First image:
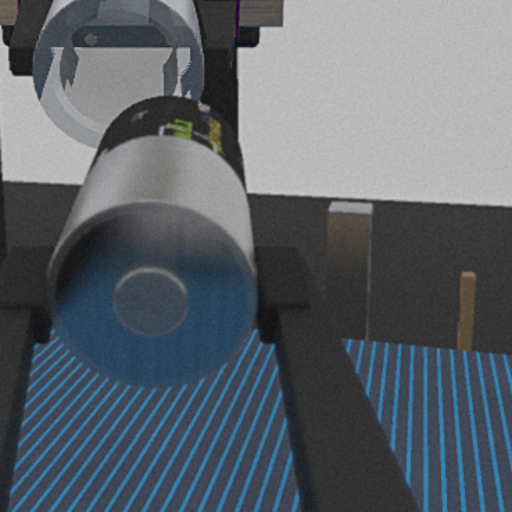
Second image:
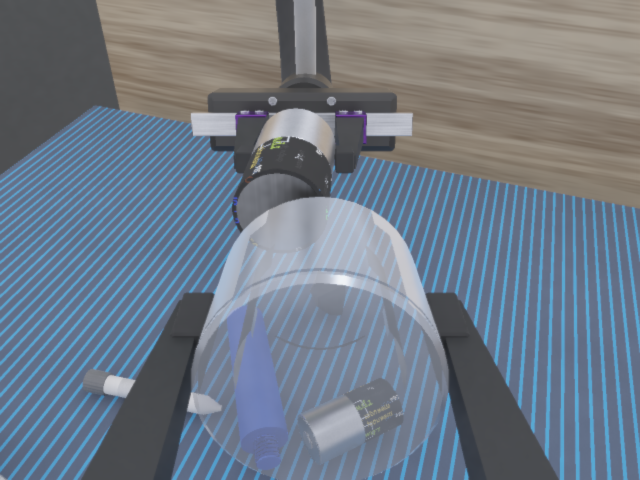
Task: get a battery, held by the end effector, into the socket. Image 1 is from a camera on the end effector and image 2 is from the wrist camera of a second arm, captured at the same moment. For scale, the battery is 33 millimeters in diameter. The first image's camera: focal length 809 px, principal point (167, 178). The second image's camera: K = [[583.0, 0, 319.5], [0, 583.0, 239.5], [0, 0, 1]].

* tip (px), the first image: (169, 166)
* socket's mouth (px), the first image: (118, 75)
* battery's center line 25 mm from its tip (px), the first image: (163, 209)
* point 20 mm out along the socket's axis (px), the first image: (115, 103)
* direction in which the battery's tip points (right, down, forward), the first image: [0.05, -0.35, 0.93]
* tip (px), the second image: (279, 213)
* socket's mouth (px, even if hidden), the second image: (320, 287)
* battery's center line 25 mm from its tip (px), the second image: (287, 181)
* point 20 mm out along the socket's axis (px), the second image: (320, 254)
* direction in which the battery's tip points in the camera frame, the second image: [-0.06, 0.52, -0.85]
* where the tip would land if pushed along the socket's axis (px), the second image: (266, 289)
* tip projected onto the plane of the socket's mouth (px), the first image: (166, 77)
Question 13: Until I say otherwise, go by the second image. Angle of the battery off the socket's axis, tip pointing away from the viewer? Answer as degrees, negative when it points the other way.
8.1
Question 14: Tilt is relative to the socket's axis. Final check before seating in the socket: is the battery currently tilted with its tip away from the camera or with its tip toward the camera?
It is tilted with its tip 8.1° away from the camera.
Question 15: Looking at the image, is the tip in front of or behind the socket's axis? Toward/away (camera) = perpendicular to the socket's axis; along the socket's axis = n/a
behind
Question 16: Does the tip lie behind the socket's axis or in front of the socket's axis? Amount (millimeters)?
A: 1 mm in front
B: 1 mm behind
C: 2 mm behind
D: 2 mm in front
C
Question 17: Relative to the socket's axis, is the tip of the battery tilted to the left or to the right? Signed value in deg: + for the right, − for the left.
-2.9
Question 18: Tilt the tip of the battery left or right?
Right
